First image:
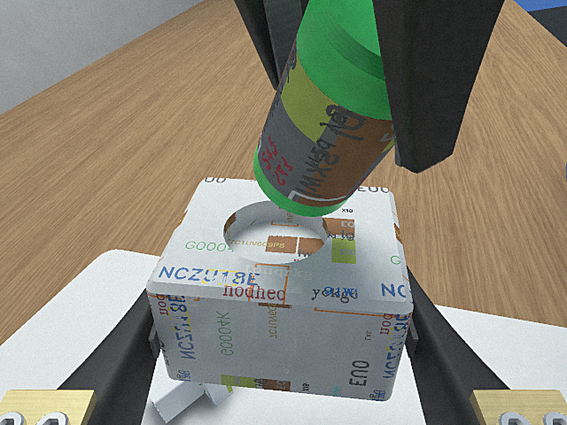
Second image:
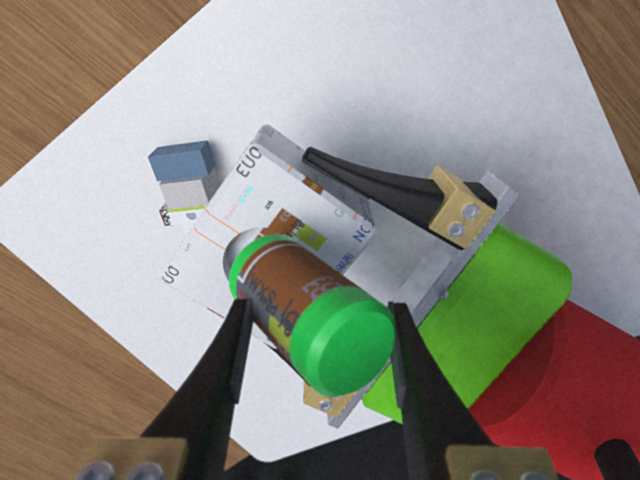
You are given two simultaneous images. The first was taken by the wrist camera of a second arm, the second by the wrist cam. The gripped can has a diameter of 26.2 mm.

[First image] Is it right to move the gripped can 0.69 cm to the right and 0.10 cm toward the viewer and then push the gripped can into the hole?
No. That move goes the wrong way. Tilt the gripped can's rear end 15.2 deg to the left and 28.6 deg away from the viewer, pivoting on its leading end. Shift the gripped can 0.69 cm to the left and 0.10 cm toward the viewer. Then push it straight in.

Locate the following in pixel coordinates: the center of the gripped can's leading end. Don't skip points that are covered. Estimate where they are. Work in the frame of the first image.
(302, 173)

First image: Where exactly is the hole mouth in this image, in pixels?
(275, 228)

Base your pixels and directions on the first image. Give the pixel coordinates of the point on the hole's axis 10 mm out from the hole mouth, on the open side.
(275, 198)

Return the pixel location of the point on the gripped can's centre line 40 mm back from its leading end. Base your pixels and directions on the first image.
(369, 56)

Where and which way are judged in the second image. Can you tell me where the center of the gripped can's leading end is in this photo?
(265, 271)

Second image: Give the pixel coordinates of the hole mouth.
(263, 265)

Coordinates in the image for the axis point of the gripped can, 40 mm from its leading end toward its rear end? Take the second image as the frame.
(336, 334)

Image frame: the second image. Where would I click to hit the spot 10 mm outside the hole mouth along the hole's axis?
(260, 278)

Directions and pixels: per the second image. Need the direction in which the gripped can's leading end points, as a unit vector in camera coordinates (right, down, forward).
[-0.53, -0.35, 0.77]

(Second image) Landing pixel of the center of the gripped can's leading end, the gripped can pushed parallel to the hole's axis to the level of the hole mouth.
(270, 248)

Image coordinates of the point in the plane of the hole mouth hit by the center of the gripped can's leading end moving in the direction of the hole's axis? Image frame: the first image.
(300, 226)

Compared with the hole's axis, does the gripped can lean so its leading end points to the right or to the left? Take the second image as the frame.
left

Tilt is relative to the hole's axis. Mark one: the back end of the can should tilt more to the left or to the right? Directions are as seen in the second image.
left
